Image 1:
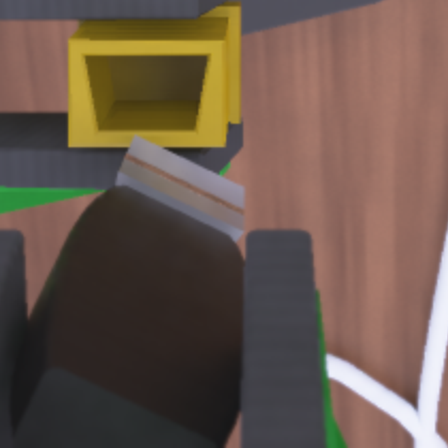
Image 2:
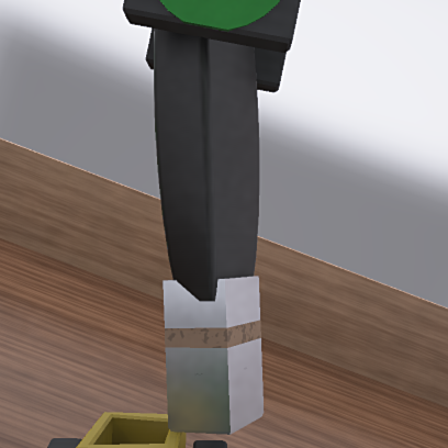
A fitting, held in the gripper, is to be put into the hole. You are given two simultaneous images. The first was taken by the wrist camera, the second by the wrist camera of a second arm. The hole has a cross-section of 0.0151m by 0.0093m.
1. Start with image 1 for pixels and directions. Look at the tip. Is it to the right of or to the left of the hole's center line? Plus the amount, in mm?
right, 3 mm
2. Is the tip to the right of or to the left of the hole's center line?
right
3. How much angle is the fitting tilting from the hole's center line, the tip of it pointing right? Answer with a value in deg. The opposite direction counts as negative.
-1.0
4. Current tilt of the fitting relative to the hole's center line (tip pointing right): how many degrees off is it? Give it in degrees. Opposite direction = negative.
-1.0
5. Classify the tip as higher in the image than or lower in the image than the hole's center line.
lower
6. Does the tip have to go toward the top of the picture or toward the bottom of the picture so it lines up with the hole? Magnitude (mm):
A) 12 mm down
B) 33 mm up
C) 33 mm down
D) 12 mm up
D
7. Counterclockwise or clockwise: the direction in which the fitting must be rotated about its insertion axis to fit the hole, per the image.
counterclockwise
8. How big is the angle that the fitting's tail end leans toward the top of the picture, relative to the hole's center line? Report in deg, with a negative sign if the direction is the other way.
3.2
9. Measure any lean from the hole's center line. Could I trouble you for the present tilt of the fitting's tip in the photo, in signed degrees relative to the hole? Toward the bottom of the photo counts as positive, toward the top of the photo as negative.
+3.2°
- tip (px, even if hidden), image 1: (173, 192)
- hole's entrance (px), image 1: (146, 94)
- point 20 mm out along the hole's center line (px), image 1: (128, 134)
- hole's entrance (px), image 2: (135, 429)
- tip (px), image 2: (220, 422)
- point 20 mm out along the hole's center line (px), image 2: (138, 288)
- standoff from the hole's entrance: 0 mm
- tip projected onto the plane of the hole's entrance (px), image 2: (220, 425)
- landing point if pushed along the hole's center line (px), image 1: (174, 191)
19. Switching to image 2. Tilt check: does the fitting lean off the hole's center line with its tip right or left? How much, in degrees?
right, 3.1 deg
